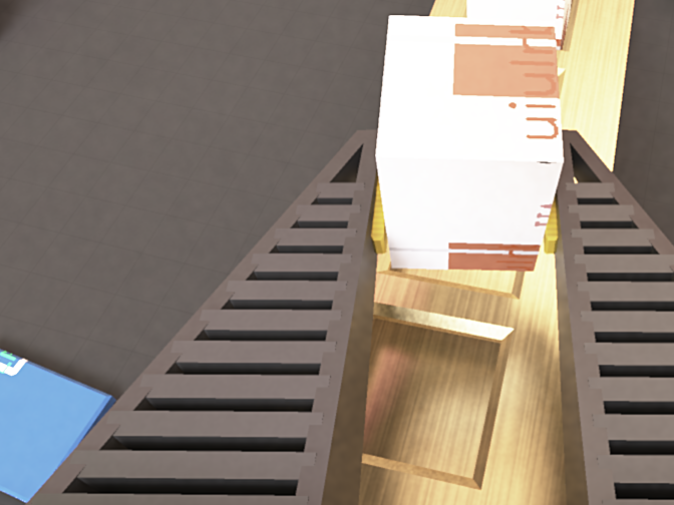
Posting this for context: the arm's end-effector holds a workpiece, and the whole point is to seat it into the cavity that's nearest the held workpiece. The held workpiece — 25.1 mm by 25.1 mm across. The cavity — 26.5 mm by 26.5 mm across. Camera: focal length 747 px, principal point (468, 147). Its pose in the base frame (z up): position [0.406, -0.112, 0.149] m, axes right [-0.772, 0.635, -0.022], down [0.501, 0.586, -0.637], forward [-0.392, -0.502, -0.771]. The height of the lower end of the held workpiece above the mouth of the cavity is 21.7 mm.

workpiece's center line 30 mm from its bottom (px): (469, 115)
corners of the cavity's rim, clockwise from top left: (419, 168), (533, 186), (511, 289), (386, 266)
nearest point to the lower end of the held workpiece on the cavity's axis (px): (459, 163)
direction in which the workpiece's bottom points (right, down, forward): [-0.03, 0.53, 0.84]
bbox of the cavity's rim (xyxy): [386, 168, 533, 289]
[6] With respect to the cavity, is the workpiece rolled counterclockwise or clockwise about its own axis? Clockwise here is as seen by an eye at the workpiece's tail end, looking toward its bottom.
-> counterclockwise
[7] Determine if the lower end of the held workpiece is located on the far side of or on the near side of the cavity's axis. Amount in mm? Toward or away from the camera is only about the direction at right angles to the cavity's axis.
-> near side, 10.5 mm
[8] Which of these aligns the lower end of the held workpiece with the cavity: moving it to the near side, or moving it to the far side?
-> far side
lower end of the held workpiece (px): (464, 207)
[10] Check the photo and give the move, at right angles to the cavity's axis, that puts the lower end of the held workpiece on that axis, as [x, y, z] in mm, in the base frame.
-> [-5.9, -8.7, 0.0]
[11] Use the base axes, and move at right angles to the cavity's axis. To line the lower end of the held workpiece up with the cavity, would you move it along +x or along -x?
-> -x
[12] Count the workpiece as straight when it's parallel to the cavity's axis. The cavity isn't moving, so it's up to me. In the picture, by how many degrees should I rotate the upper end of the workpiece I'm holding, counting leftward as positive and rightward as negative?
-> 3°
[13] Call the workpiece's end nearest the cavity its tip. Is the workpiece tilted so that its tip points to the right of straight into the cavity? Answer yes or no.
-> no
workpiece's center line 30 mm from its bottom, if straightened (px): (459, 95)
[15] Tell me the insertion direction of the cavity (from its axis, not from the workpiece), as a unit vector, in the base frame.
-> [0.00, 0.00, -1.00]
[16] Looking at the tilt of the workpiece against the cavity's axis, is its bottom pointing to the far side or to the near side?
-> far side
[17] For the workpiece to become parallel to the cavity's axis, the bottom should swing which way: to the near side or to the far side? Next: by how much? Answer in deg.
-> near side, 7°
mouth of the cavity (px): (462, 224)
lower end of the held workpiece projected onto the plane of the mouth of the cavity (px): (467, 266)
